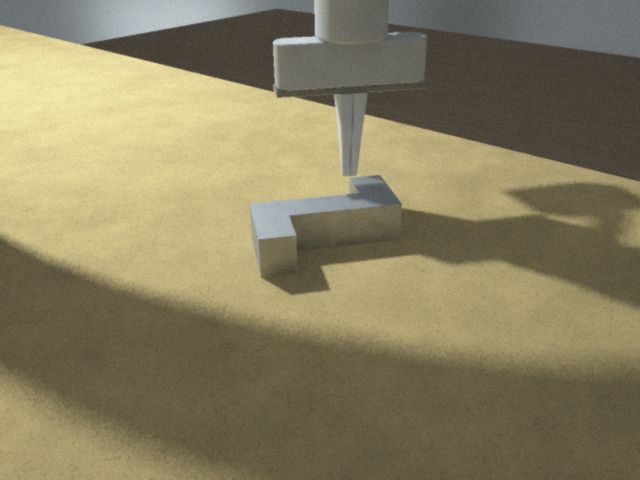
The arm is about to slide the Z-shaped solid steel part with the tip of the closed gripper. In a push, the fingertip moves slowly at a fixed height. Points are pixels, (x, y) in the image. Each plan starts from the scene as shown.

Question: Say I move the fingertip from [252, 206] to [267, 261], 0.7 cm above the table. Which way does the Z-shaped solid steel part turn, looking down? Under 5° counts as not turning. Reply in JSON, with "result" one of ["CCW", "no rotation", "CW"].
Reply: {"result": "CCW"}

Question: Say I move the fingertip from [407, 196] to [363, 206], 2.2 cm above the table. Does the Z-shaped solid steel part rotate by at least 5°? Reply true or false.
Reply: false

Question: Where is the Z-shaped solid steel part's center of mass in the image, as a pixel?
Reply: [325, 222]

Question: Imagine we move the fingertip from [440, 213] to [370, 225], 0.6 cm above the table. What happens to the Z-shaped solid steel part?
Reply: It slides along with almost no turn.

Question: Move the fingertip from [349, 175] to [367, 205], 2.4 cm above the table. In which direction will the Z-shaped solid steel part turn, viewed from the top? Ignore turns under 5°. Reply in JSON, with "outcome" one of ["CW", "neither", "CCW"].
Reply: {"outcome": "CW"}

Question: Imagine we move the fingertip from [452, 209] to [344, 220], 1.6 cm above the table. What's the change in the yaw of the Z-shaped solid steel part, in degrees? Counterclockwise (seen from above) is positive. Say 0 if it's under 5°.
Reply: 0

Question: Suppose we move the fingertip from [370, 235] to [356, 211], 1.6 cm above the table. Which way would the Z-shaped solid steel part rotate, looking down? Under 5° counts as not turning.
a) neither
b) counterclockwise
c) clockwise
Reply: b

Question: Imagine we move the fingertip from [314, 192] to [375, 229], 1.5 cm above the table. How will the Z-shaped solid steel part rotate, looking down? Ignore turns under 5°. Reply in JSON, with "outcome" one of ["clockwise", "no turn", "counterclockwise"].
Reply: {"outcome": "clockwise"}

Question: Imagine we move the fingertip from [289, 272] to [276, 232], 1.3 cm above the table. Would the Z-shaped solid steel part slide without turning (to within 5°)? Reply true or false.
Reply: false

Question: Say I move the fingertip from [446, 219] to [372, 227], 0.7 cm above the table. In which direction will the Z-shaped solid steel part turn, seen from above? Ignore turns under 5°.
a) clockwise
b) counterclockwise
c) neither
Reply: c

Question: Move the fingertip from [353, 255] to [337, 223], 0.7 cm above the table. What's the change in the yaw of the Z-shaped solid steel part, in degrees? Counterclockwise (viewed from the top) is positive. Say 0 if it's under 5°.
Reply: 20

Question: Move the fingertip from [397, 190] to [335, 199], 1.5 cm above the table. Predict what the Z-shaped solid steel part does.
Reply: It slides, and turns counterclockwise by about 20° (seen from above).
